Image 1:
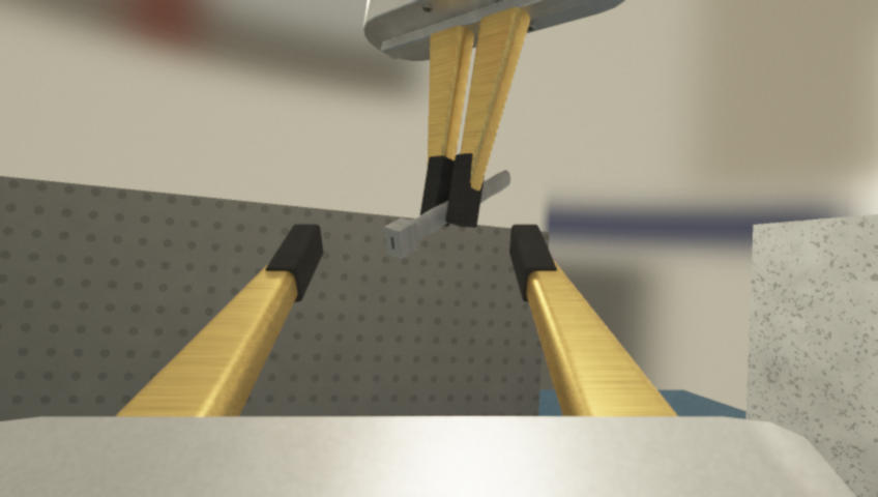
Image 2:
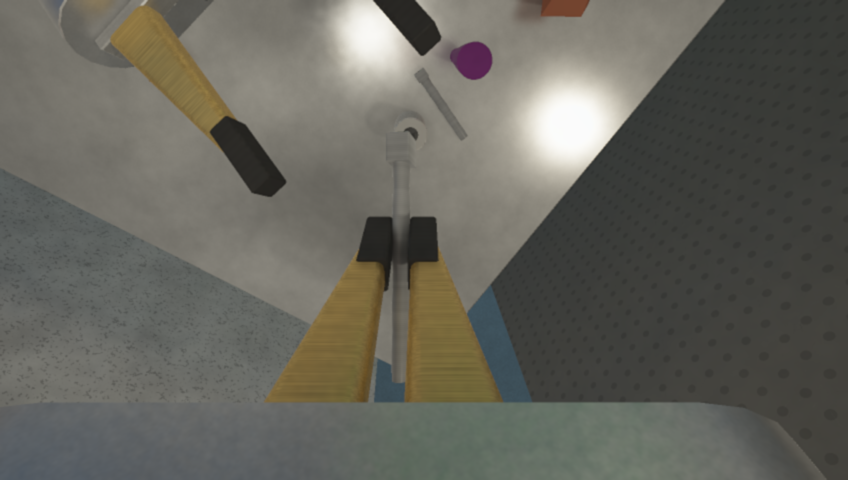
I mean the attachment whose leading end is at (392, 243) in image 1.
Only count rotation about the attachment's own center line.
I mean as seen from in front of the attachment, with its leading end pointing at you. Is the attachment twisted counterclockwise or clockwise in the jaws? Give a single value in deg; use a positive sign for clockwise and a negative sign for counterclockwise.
11.3
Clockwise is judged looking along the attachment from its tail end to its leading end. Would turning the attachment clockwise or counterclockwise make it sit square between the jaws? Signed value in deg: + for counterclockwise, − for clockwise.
-11.3
